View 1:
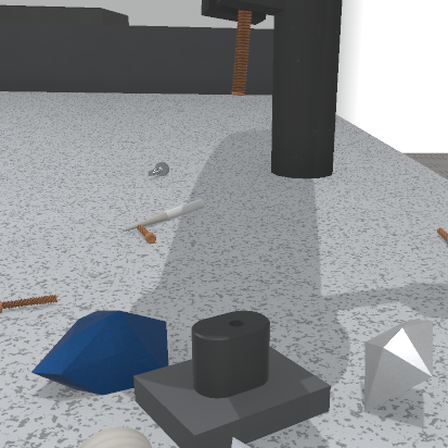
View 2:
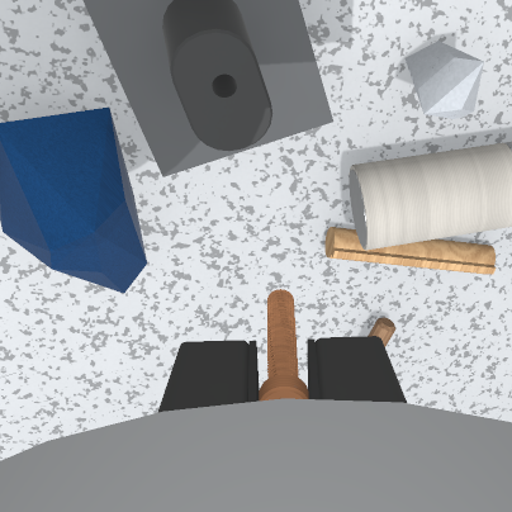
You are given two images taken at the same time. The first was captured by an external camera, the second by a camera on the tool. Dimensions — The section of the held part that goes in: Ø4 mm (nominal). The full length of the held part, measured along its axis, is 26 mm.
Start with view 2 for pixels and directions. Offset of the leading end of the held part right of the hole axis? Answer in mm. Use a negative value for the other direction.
-0.1
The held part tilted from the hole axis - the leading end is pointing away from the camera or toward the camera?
Away
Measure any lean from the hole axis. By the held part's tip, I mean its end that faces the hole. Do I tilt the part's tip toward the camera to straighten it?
Yes.
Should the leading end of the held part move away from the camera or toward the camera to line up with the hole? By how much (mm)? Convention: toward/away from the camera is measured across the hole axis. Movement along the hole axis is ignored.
Away, 0.7 mm
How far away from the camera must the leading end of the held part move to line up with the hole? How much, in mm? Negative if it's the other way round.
0.7
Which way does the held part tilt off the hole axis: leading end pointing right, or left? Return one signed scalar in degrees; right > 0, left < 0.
6
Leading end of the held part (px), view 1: [238, 94]
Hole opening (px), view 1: [236, 323]
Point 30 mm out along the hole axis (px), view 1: [236, 231]
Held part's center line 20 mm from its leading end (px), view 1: [244, 18]
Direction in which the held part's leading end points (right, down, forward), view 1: [-0.10, 0.98, 0.19]
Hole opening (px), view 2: [224, 86]
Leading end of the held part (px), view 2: [280, 300]
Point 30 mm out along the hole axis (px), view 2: [245, 164]
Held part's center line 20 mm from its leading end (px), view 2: [283, 379]
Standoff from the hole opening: 69.4 mm
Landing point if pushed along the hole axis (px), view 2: [223, 83]
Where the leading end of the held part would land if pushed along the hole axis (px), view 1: [238, 322]
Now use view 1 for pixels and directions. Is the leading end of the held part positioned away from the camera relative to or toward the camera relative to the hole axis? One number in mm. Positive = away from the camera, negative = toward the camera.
0.4
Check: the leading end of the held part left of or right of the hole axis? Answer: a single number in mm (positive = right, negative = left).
0.5
